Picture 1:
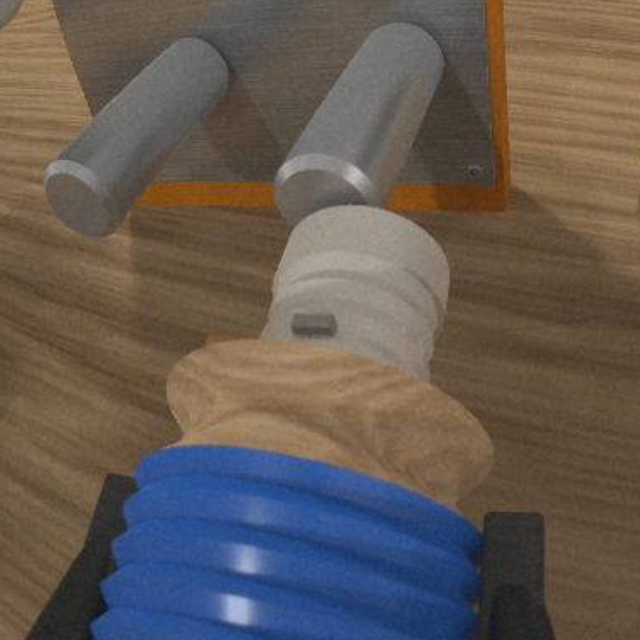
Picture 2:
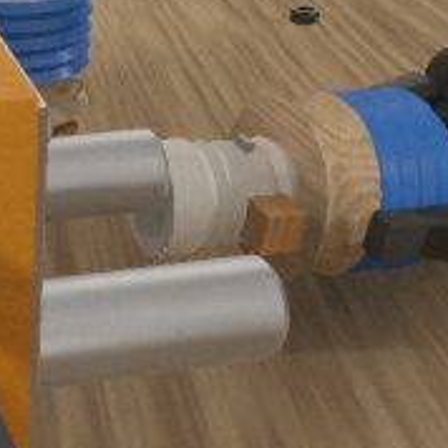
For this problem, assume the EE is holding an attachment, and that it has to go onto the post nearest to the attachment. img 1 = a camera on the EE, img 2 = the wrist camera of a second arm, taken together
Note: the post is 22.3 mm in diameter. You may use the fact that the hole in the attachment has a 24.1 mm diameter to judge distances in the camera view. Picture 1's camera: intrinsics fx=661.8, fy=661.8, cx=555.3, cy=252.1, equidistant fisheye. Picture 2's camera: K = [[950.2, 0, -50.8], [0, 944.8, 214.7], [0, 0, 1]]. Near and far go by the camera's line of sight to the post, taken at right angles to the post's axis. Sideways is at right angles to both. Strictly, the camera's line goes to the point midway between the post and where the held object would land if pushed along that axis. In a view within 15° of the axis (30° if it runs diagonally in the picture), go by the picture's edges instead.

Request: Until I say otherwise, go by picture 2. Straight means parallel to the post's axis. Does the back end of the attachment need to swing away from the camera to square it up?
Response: No

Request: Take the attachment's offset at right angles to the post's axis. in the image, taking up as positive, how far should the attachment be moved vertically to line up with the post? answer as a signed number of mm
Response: +8 mm

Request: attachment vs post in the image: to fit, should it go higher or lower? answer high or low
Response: high

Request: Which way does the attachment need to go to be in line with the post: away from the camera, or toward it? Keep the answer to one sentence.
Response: It needs to go toward the camera.
